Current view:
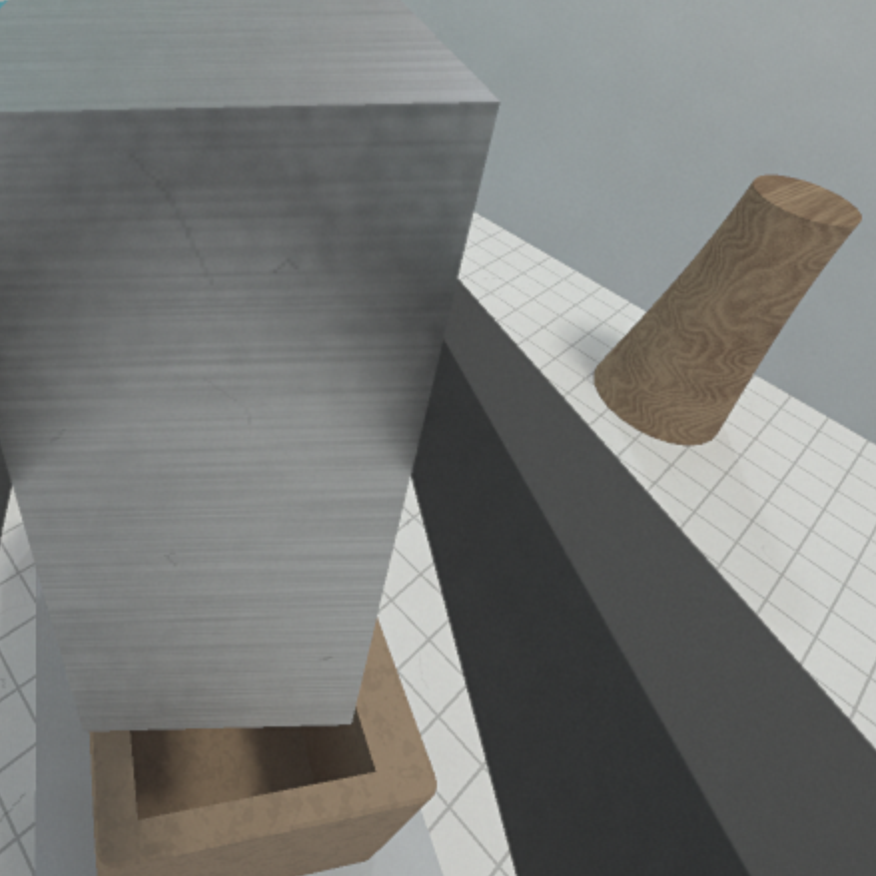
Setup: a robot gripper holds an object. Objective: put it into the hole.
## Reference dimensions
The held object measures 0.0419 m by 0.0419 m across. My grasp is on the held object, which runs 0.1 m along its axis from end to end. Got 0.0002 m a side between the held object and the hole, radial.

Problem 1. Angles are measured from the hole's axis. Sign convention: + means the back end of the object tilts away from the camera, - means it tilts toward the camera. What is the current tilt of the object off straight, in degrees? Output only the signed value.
+2
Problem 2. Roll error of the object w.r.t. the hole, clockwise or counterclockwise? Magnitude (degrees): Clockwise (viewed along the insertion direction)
10 degrees clockwise
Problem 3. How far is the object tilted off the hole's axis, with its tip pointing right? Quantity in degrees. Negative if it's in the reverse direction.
7
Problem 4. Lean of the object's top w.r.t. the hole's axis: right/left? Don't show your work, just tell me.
left
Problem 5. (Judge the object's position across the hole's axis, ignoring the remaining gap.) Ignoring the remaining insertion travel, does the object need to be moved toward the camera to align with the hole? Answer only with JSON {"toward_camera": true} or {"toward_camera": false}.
{"toward_camera": true}
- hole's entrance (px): (235, 666)
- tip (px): (214, 601)
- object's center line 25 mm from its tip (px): (212, 515)
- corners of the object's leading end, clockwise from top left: (110, 506), (314, 502), (351, 724), (83, 731)
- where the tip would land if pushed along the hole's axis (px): (205, 644)
